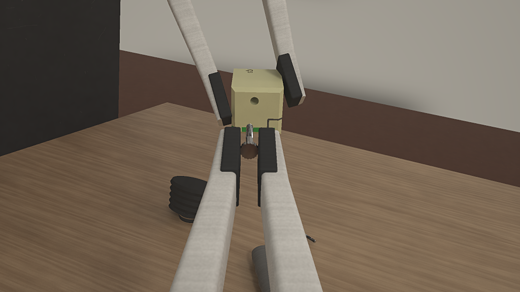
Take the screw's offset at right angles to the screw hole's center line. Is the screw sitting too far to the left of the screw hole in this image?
Yes
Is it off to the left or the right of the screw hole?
left
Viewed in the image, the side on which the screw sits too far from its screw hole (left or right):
Left
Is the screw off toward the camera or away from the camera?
toward the camera
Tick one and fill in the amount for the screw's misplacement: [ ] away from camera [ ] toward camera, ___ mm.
Toward camera, 2 mm
